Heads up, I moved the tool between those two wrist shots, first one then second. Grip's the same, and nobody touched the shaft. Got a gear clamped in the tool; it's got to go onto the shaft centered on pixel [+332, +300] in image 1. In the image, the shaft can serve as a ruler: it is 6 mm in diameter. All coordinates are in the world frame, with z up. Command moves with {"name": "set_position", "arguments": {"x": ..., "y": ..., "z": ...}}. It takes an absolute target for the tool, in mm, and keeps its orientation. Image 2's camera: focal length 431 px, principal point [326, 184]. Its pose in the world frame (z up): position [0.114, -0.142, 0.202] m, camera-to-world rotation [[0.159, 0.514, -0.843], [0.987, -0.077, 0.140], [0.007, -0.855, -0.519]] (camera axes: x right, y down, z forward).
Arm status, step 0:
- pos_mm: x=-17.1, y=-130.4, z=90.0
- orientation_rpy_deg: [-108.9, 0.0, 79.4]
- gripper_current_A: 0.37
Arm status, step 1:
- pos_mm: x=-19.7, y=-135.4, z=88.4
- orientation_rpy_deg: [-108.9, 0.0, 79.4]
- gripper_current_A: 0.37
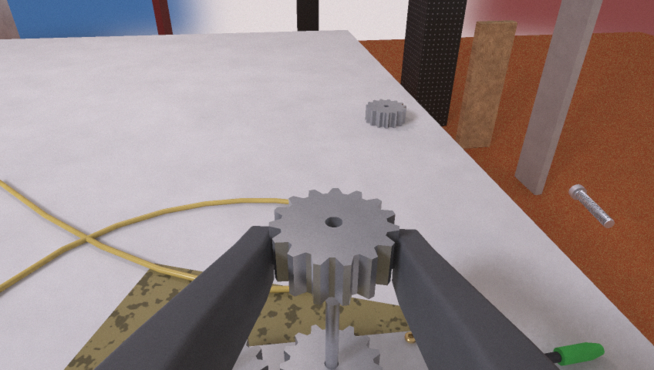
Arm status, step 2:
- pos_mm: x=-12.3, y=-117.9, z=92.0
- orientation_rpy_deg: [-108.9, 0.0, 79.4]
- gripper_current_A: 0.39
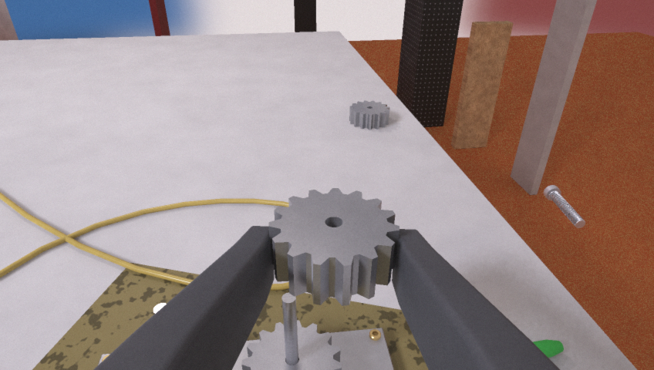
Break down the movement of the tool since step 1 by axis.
x=7.4, y=17.5, z=3.6

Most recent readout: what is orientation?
[-108.9, 0.0, 79.4]
